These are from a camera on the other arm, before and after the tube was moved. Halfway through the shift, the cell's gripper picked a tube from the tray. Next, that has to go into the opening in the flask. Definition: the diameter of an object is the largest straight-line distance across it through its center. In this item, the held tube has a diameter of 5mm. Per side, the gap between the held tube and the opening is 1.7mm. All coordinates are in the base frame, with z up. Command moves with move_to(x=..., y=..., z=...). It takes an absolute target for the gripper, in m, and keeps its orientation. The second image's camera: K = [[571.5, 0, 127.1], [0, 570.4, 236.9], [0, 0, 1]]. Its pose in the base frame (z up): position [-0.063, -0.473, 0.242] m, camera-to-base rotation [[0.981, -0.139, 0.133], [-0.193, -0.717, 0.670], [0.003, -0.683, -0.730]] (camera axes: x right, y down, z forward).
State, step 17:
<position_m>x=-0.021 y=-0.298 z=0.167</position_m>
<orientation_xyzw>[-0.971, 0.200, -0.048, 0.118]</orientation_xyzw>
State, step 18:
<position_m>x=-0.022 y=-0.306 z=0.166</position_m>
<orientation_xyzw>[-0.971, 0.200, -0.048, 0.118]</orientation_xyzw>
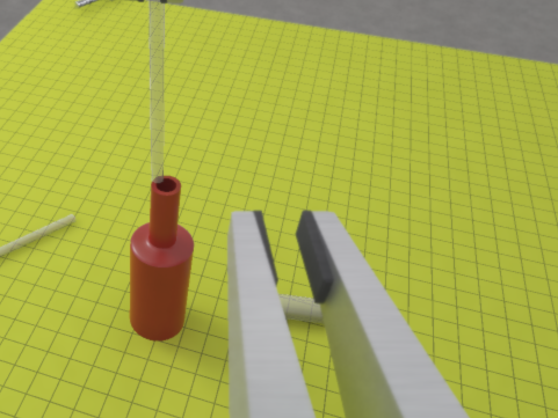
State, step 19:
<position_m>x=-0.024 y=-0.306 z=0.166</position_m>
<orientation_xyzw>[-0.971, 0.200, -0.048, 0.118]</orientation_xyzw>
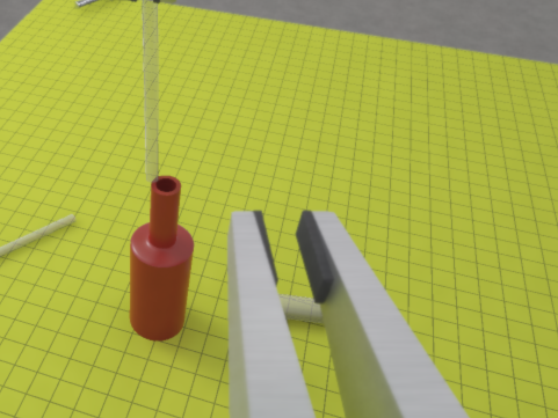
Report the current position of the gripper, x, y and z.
x=-0.024 y=-0.306 z=0.166

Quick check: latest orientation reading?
[-0.971, 0.200, -0.048, 0.118]

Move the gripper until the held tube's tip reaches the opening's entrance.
move_to(x=-0.019, y=-0.311, z=0.166)

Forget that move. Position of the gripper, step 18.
x=-0.022 y=-0.306 z=0.166
